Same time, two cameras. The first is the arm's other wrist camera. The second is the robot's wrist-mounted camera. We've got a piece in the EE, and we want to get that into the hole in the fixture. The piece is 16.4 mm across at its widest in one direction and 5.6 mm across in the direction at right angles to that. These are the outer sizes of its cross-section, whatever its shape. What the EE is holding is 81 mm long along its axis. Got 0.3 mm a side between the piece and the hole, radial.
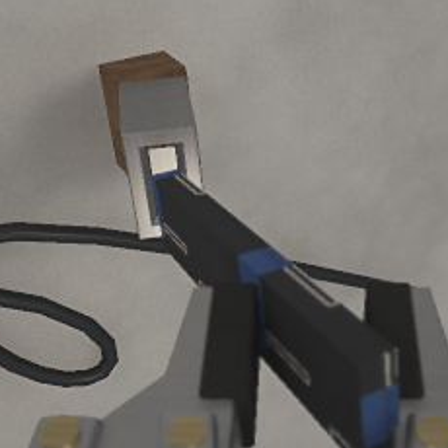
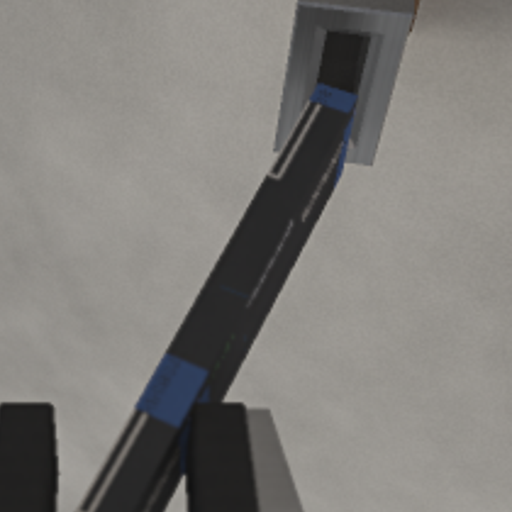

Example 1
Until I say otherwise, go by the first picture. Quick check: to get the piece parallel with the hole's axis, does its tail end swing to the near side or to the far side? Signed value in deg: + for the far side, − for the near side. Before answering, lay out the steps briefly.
Tip at (170, 208)
50 mm back along its center line: (270, 307)
If it were straight, that would be at (192, 374)
The difference has a component of 43.2 px to the near side
At about 4.79 px/mm, that's 43.2 / 4.79 = 9.0 mm
Its tail end leans asin(9.0 / 50) = 10° that way, so its tip points to the far side
Answer: +10

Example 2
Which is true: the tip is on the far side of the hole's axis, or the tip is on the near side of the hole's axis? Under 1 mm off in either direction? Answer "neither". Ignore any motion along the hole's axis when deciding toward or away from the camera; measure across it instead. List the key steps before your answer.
The first picture: tip at (170, 208), hole at (166, 185)
The second picture: tip at (331, 130), hole at (337, 90)
Let g be the gap along the axis, d the offset away from the first picture's camera, and s the offset to the right in the first picture
s ≈ 0.0 mm
In the first picture it looks 4.8 mm out along the axis: 0.49 g + 0.87 d = 4.8
In the second picture it looks 5.4 mm out along the axis: 0.58 g - 0.81 d - 0.05 s = 5.4
Solving: g = 9.5 mm, d = 0.2 mm
Answer: neither

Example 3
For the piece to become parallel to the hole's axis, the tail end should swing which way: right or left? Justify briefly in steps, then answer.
Tip at (170, 208)
50 mm back along its center line: (270, 307)
If it were straight, that would be at (192, 374)
The difference has a component of 85.3 px right
At about 6.47 px/mm, that's 85.3 / 6.47 = 13.2 mm
Its tail end leans asin(13.2 / 50) = 15° that way, so its tip points left
Answer: left
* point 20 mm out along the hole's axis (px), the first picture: (173, 235)
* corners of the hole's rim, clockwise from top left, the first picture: (146, 152), (176, 149), (185, 216), (157, 220)
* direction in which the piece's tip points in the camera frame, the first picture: [-0.47, -0.36, 0.81]
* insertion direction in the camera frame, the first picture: [-0.23, -0.57, 0.79]
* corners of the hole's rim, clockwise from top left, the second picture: (325, 37), (370, 42), (347, 139), (306, 134)
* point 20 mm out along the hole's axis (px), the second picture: (324, 179)
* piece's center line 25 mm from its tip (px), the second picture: (258, 263)
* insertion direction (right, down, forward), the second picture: [0.23, -0.78, 0.58]
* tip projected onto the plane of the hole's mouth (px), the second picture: (337, 90)
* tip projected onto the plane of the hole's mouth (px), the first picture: (166, 186)
